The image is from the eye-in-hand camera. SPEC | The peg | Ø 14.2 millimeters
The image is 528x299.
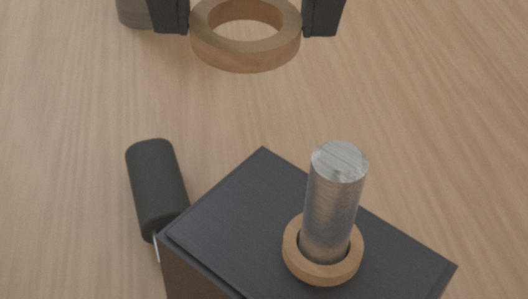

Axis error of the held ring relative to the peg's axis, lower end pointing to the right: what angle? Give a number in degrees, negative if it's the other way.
0
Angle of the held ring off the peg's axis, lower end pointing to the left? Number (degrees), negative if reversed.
0
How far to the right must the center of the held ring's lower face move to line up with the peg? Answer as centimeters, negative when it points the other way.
2.45
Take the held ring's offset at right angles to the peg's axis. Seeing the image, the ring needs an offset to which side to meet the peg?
The right
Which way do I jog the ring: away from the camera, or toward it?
toward
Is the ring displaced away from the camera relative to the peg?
Yes
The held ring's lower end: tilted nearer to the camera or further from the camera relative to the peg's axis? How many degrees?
0°
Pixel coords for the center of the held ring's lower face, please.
(245, 40)
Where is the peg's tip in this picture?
(341, 155)
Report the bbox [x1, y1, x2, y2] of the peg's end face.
[320, 140, 361, 170]
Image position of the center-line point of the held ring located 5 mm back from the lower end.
(245, 20)
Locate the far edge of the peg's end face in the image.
(341, 140)
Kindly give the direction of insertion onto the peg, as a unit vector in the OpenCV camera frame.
[-0.03, 0.69, 0.72]
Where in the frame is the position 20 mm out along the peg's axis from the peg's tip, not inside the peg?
(354, 92)
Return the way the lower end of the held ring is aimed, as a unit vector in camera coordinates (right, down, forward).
[-0.03, 0.69, 0.72]
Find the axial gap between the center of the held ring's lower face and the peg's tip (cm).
2.71 cm
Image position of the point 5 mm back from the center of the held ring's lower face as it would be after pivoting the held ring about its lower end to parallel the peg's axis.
(245, 20)
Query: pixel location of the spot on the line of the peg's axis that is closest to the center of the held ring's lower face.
(359, 65)
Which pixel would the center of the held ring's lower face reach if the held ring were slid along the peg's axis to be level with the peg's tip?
(244, 130)
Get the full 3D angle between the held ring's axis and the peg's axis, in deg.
0°
